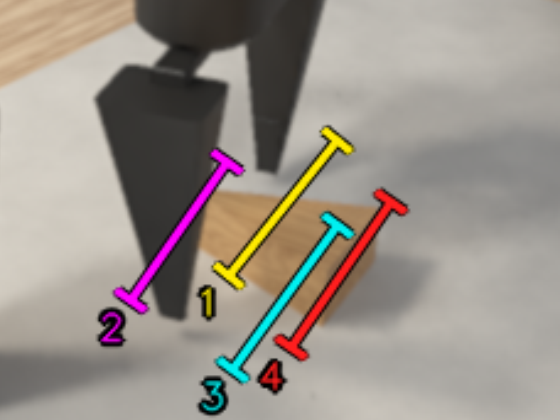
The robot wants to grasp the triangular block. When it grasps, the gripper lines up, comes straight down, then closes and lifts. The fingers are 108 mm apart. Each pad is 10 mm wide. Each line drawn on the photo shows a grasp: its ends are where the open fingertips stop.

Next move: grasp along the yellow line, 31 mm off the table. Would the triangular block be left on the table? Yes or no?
Yes
